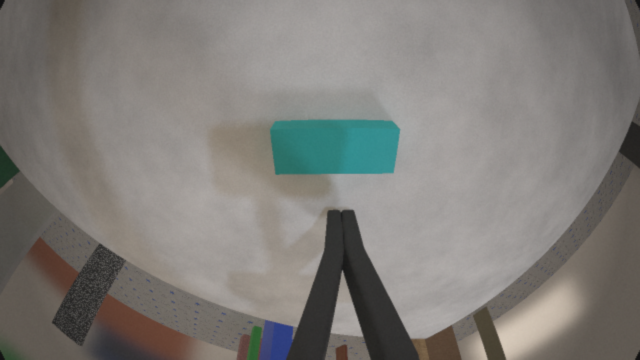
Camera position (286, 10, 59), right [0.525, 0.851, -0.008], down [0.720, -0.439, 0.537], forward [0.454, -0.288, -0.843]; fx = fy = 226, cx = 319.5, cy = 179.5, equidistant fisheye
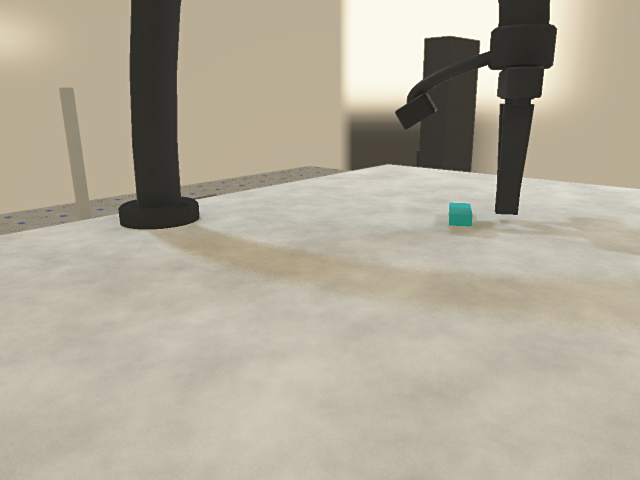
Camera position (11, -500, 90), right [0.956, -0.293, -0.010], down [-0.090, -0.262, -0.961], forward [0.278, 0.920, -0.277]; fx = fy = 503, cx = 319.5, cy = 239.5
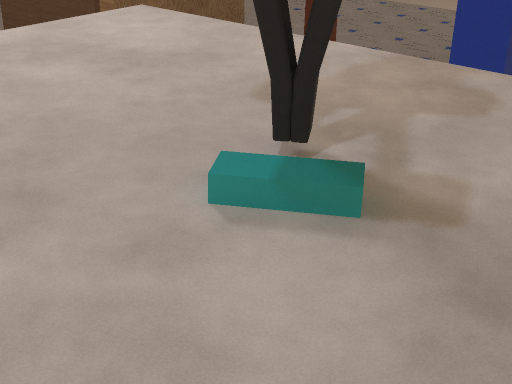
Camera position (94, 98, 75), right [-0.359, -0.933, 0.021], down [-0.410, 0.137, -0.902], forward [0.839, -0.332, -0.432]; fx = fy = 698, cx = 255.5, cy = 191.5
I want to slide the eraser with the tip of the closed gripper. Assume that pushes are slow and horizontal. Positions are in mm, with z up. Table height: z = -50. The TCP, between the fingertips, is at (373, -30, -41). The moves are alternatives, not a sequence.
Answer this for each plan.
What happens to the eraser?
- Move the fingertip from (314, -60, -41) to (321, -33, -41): It slides along with almost no turn.
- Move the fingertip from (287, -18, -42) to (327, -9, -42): It slides, and turns counterclockwise by about 25° (seen from above).
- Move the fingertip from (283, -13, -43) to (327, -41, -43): It slides, and turns counterclockwise by about 50° (seen from above).
